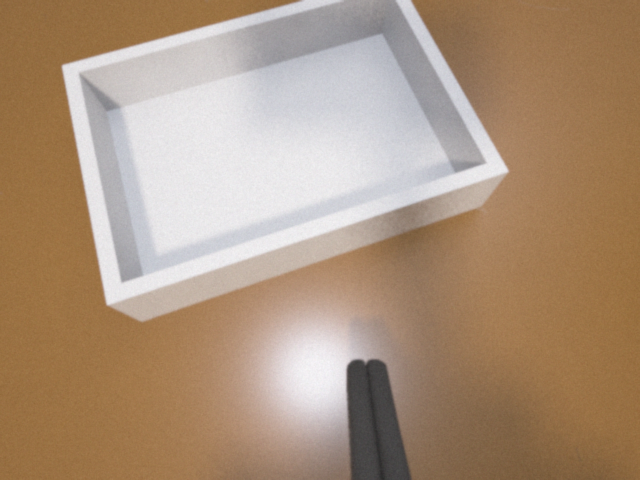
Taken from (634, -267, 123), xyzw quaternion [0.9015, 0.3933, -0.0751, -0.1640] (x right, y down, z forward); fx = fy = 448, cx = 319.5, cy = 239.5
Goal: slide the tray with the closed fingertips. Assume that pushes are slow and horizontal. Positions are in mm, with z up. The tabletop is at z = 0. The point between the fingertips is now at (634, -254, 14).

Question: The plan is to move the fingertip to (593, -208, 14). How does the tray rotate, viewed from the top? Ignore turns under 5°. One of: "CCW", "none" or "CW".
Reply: CCW

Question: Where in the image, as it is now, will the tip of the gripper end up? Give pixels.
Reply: (376, 145)

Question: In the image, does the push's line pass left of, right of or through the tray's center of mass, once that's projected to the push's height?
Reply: Right of it

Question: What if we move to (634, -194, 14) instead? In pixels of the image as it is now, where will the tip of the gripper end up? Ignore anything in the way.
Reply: (524, 211)
